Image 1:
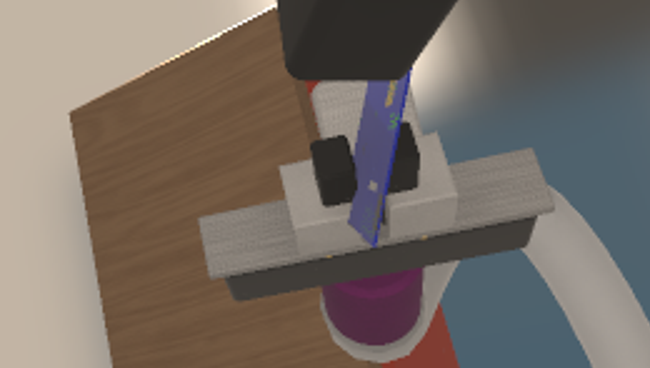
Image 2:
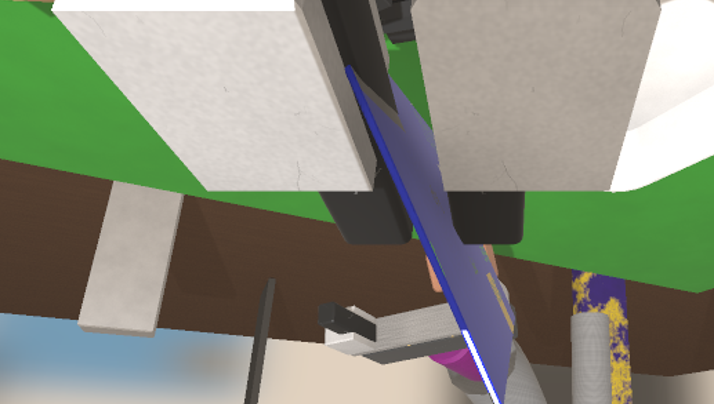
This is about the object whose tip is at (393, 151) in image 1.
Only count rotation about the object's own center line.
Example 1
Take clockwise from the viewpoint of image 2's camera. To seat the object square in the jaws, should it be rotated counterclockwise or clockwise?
Clockwise
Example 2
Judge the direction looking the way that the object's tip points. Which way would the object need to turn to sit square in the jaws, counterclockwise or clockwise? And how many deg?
Clockwise, 24 degrees
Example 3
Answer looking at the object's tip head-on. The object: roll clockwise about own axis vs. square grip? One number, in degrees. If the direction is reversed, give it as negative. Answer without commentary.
24
